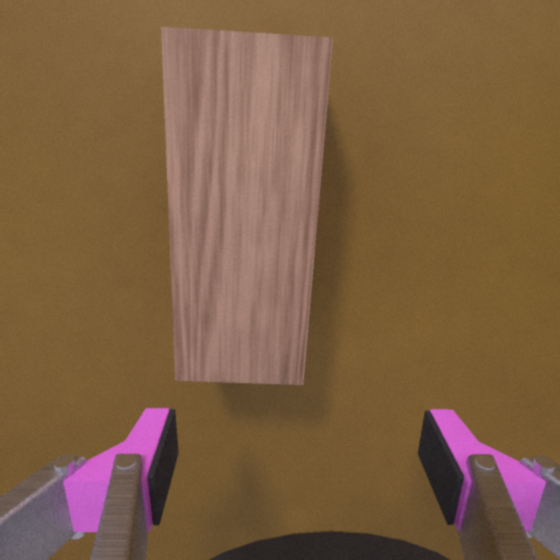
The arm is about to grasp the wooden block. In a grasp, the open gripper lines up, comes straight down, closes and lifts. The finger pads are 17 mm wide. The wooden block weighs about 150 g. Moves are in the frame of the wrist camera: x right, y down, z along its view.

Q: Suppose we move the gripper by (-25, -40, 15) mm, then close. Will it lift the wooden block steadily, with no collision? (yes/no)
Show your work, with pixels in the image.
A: Open fingertips: (113, 297) and (333, 300)
Their height above the table: 46 mm
Way in: clear.
The fingers overlap it by 4 mm from their tips.
Width at the pads: 47 mm
Once gripped, the pads press on it about 5° from head-on.
Weight: about 150 g
Center of mass: (247, 214), 25 mm horizontally from the middle of where it's gripped
The pads can hold that.
Answer: yes

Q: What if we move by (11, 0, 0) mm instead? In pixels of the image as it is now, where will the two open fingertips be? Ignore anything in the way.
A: (213, 431) and (456, 432)

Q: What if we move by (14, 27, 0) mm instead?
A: (222, 519) and (465, 518)

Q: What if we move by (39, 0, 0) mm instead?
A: (305, 431) and (547, 432)

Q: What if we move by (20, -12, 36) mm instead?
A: (251, 368) and (443, 369)
